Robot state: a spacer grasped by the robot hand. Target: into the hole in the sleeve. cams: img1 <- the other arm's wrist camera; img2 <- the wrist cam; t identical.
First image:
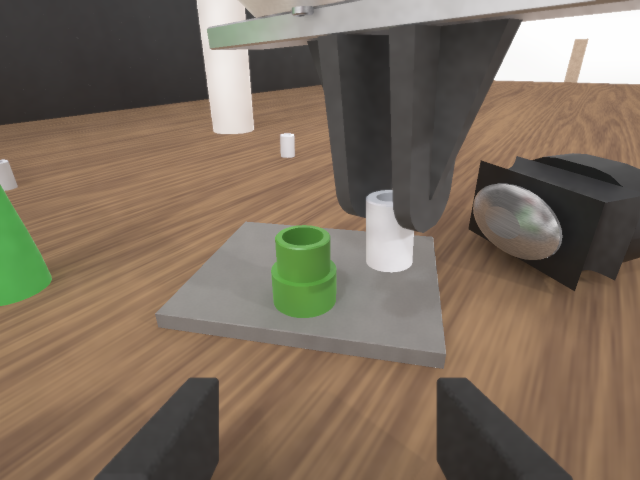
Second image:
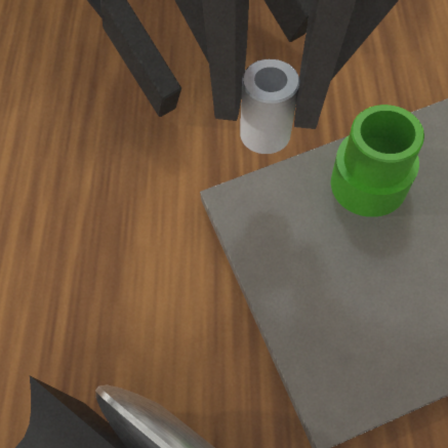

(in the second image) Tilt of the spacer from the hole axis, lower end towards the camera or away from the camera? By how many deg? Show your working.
If it were straight, the spacer would be seen about 38° from end-on
It's seen about 38° from end-on
Its back end leans 38 - 38 = 0°
Final answer: 0 degrees
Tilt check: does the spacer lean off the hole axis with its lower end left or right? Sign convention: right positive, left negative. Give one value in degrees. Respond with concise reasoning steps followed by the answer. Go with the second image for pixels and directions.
Lower end at (265, 133)
10 mm back along its center line: (268, 106)
If it were straight, that would be at (265, 106)
The difference has a component of 2.1 px right
At about 4.28 px/mm, that's 2.1 / 4.28 = 0.5 mm
Its back end leans asin(0.5 / 10) = 3° that way, so its lower end points left
Final answer: -3
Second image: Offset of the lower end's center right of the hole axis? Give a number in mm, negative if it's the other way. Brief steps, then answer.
Lower end at (265, 133), hole at (387, 131)
Gap along the axis ≈ 0.5 mm
Pushed straight in, it lands at (265, 134)
Its miss has a component of 119.9 px left
Scale that way ≈ 4.08 px/mm
Offset = 119.9 / 4.08 = 29.4 mm
Final answer: -29.4
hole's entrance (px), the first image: (302, 235)
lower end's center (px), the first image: (388, 260)
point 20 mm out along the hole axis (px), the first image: (300, 174)
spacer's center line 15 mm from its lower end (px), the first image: (390, 209)
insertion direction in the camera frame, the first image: [0.01, 0.90, 0.44]
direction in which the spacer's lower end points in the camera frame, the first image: [0.05, 0.91, 0.42]
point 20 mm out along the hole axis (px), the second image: (409, 72)
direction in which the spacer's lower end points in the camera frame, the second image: [0.01, 0.43, 0.90]
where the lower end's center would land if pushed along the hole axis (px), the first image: (388, 262)
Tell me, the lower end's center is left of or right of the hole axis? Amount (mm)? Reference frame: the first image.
right, 25.6 mm
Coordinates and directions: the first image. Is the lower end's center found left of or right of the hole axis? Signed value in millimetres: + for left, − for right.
-25.6
